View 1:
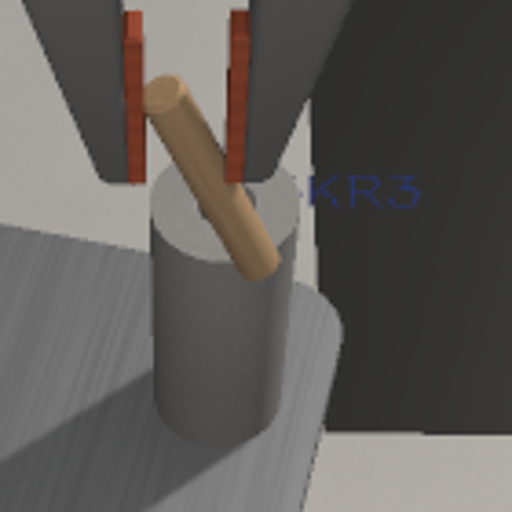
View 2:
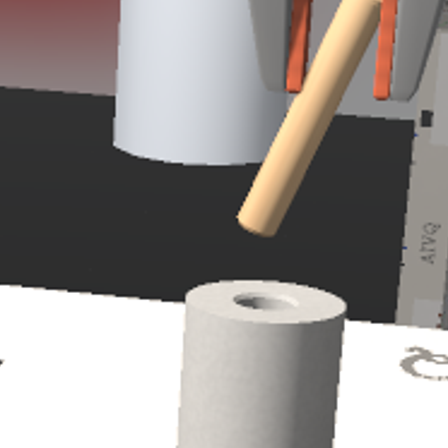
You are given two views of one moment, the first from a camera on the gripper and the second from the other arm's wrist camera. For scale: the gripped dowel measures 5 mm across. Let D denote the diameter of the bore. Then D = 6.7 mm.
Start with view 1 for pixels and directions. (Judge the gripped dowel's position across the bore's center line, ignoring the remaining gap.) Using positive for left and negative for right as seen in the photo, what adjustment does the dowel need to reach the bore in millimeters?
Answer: +4.6 mm

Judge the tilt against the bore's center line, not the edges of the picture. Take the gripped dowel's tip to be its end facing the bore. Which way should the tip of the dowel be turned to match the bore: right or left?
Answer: Left

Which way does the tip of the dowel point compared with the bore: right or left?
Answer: Right

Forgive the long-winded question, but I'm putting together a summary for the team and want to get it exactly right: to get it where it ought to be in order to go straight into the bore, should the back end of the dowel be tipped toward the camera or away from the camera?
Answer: Away

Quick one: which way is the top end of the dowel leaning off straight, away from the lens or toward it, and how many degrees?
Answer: Toward the lens, 2°

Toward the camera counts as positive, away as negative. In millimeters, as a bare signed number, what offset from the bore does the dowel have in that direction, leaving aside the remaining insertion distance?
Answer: 13.4

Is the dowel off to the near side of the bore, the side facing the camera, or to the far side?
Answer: near
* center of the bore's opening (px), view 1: (224, 202)
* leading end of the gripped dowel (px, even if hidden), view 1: (260, 264)
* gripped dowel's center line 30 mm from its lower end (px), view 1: (163, 96)
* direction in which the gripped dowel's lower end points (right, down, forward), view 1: [0.39, 0.46, 0.80]
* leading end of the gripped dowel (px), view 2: (254, 229)
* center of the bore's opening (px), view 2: (265, 301)
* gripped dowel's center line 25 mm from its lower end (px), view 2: (346, 40)
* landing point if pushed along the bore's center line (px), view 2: (251, 270)
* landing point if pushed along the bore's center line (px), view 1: (258, 291)
